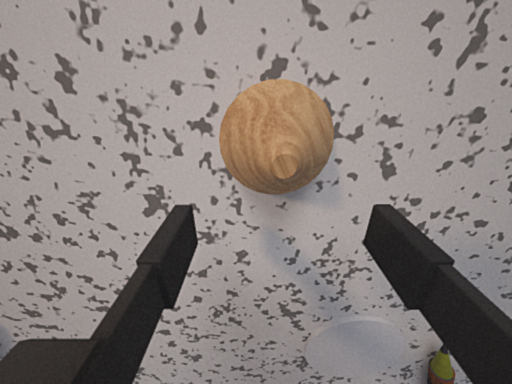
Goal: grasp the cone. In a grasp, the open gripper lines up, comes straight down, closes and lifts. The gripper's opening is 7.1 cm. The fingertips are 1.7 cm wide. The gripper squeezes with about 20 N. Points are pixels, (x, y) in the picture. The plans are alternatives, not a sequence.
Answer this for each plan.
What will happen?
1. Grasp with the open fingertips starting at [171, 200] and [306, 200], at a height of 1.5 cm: A finger catches its edge, and pushes it aside.
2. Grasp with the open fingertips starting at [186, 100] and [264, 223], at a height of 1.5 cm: It slips out as the fingers close.
